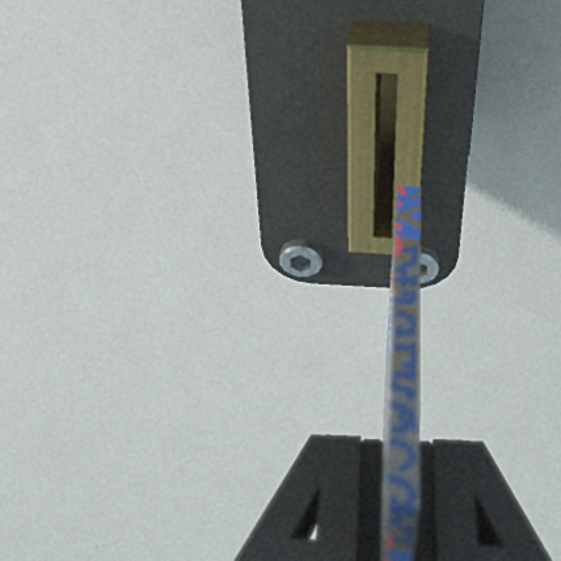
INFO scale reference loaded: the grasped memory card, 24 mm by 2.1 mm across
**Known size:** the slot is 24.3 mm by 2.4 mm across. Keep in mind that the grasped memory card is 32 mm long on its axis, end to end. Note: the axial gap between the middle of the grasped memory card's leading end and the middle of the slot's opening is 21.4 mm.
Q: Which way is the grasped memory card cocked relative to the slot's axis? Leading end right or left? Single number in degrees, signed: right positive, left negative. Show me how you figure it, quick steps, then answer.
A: Leading end at (401, 277)
20 mm back along its center line: (397, 455)
If it were straight, that would be at (390, 451)
The difference has a component of 6.9 px right
At about 12.24 px/mm, that's 6.9 / 12.24 = 0.6 mm
Its back end leans asin(0.6 / 20) = 2° that way, so its leading end points left
=> -2
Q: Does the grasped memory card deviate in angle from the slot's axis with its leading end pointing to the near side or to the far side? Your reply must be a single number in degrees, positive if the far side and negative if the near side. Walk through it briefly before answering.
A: If it were straight, the grasped memory card would be seen about 45° from end-on
It's seen about 46° from end-on
Its back end leans 46 - 45 = 1° to the far side, so its leading end points to the near side
=> -1
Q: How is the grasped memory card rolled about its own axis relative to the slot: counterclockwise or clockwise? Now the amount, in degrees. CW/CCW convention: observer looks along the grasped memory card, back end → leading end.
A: clockwise, 1°
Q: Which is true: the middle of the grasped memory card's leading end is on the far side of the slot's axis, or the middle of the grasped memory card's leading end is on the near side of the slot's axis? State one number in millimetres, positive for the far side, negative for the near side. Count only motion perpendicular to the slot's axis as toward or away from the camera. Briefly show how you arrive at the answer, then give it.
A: Leading end at (401, 277), slot at (384, 161)
Gap along the axis ≈ 21.4 mm
Pushed straight in, it lands at (409, 146)
Its miss has a component of 16.8 px to the near side
Scale that way ≈ 6.84 px/mm
Offset = 16.8 / 6.84 = 2.5 mm
=> -2.5
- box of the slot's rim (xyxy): [372, 72, 397, 238]
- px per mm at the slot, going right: 8.6
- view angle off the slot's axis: 38°
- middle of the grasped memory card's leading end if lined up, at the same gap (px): (371, 292)
